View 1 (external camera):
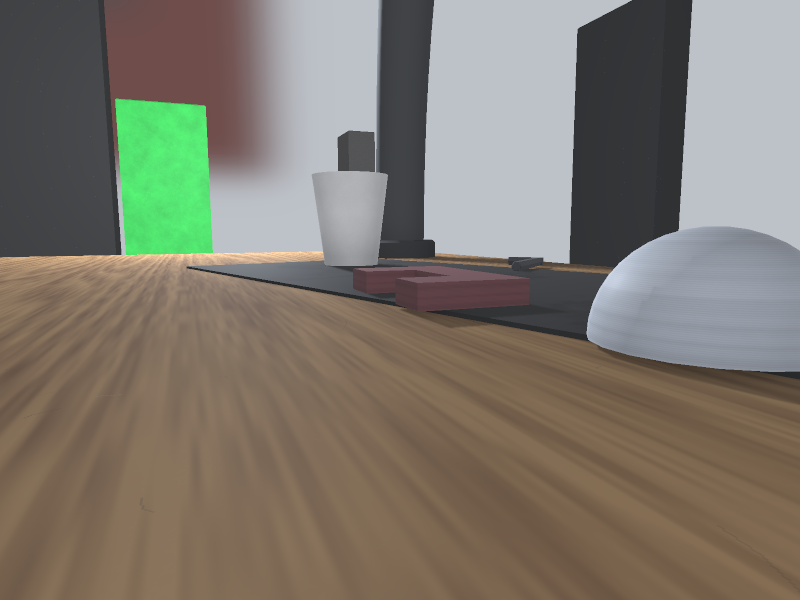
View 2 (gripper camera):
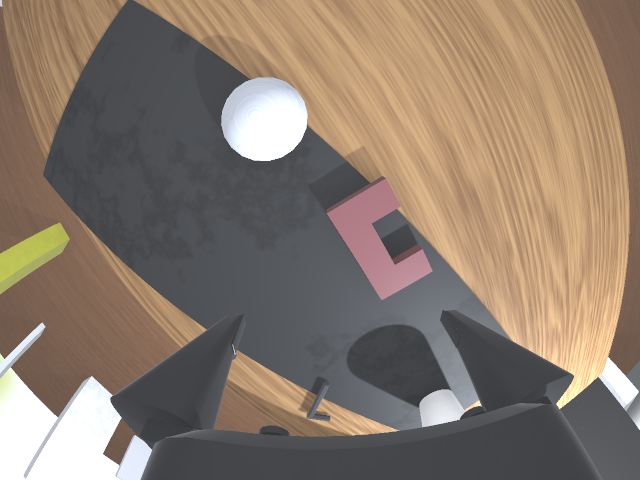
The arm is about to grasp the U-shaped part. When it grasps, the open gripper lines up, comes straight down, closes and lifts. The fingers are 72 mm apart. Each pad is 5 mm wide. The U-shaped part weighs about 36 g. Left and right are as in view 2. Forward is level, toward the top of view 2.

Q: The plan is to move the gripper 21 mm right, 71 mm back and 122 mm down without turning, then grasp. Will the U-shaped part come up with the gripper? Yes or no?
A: No

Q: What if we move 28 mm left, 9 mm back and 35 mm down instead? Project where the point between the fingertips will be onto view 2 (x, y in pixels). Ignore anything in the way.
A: [279, 291]

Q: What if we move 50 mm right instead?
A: [471, 311]

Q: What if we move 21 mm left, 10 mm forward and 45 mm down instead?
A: [295, 245]

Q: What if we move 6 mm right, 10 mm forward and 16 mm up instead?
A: [376, 327]

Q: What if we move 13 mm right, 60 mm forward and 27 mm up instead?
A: [439, 143]

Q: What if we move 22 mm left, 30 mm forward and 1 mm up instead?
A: [277, 241]

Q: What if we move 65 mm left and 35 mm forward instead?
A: [152, 226]

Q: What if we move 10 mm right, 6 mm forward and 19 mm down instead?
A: [366, 277]
